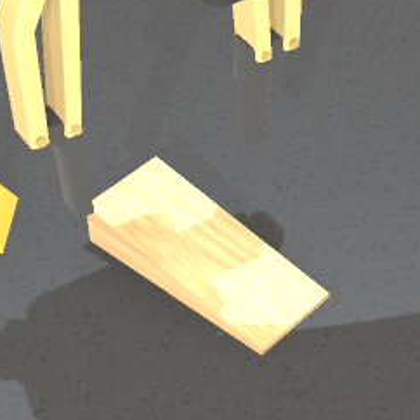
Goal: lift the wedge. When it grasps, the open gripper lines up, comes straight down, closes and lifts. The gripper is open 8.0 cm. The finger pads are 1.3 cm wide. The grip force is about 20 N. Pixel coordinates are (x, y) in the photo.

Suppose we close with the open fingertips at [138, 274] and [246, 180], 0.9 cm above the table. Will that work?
Yes.
